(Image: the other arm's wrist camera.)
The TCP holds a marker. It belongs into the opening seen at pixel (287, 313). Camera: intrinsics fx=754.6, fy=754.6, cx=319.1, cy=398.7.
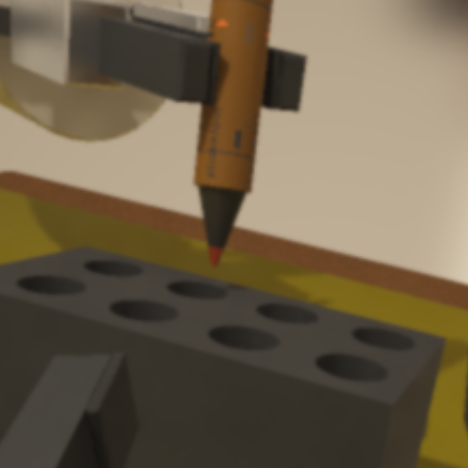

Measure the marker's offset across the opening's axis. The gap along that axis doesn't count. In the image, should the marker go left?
No
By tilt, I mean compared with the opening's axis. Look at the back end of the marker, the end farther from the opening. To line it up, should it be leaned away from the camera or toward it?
Toward it
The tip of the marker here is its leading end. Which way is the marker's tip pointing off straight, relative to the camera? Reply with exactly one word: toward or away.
toward
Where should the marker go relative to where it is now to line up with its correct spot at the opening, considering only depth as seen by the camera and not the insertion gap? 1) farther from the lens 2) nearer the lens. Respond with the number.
2
